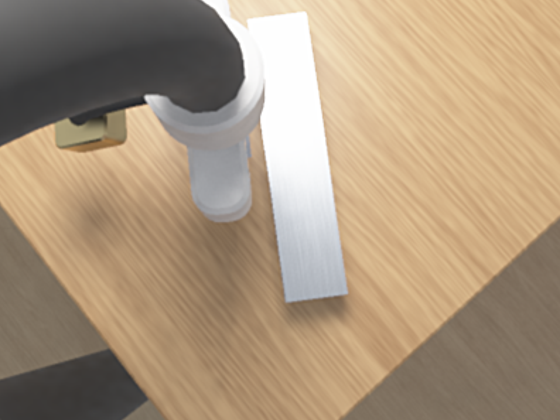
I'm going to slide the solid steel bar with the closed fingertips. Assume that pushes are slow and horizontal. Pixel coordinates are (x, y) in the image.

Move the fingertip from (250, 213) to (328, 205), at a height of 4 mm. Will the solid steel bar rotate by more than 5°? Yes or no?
Yes

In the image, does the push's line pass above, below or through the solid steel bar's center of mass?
Below it

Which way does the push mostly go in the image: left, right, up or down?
right
